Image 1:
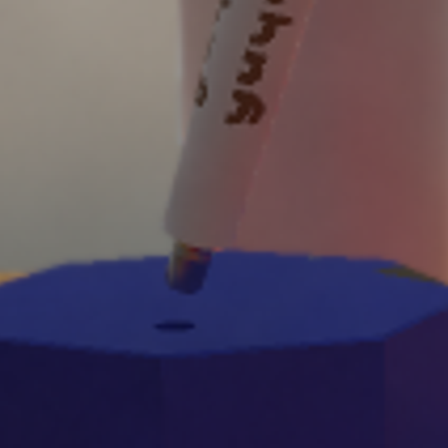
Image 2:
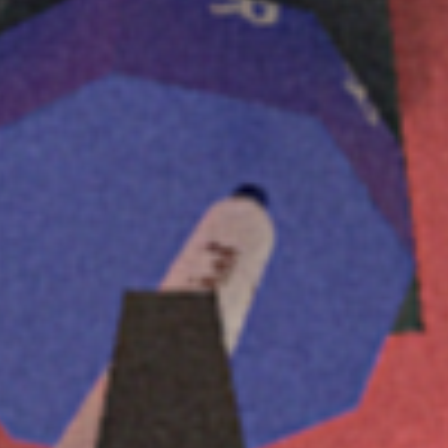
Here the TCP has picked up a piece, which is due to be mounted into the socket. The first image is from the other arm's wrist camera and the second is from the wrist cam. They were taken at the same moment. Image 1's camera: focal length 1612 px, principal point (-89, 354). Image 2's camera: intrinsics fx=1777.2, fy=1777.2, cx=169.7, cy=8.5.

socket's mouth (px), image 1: (174, 326)
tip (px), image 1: (181, 287)
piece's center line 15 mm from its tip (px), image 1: (221, 153)
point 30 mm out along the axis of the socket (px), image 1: (166, 40)
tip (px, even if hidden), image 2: (247, 214)
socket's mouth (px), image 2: (249, 200)
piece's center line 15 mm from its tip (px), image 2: (221, 264)
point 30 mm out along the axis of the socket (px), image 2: (249, 386)
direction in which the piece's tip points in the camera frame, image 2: [0.21, -0.23, 0.95]
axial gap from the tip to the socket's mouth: 4.5 mm
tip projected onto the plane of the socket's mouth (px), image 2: (247, 190)
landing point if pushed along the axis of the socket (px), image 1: (183, 328)

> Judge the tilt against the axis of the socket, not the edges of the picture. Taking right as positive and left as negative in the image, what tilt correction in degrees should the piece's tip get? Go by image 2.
-10°

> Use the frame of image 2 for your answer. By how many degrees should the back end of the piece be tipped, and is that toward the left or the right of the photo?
10°, toward the right.

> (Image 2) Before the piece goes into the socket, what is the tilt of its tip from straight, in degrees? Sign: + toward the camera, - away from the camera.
-17°

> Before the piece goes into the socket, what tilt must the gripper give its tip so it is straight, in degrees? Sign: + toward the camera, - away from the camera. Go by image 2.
+17°
